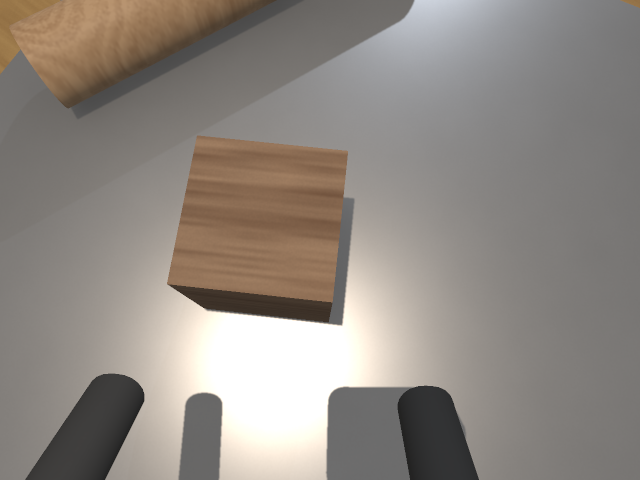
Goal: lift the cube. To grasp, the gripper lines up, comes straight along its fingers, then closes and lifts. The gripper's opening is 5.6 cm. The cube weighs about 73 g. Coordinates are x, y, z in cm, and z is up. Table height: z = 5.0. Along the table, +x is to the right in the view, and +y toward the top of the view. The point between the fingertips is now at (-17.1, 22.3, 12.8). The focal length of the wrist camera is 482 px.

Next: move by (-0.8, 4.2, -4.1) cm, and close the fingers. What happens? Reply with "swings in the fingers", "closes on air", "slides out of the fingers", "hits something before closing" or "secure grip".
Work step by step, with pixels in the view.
Open fingertips: (176, 254) and (346, 260)
Their height above the table: 3.7 cm
Way in: clear.
The fingers overlap it by 2.0 cm from their tips.
Width at the pads: 4.9 cm
Once gripped, the pads press on it about 5° from head-on.
Weight: about 73 g
Center of mass: (268, 237)
The pads can hold that.
Answer: secure grip

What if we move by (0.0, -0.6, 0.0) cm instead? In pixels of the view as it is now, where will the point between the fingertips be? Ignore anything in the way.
(270, 425)

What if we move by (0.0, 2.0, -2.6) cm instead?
(281, 321)

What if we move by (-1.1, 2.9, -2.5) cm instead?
(242, 287)

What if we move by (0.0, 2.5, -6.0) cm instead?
(288, 319)

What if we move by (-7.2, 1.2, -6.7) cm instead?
(89, 356)

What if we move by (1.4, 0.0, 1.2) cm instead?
(334, 397)
